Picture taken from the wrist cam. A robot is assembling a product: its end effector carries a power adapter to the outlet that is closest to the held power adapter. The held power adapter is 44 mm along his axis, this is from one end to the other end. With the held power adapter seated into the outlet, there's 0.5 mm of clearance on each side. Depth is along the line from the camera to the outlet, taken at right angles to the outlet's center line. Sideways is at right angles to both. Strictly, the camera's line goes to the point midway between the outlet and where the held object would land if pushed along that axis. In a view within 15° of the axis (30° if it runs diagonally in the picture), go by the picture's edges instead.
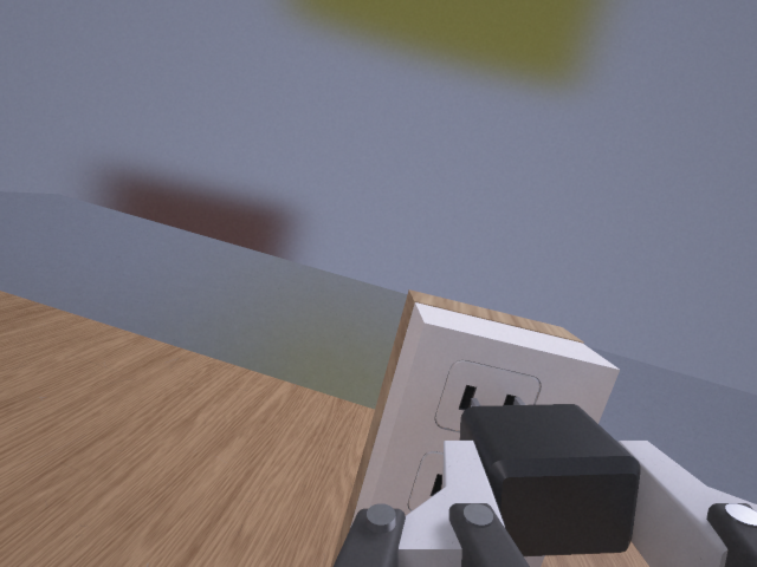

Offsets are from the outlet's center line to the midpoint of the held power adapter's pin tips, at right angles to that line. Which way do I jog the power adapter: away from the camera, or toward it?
toward
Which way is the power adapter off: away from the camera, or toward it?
away
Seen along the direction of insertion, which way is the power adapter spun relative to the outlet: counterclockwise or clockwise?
It's spun counterclockwise.
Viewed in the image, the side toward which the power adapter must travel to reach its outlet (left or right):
Left
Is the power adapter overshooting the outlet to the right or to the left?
right
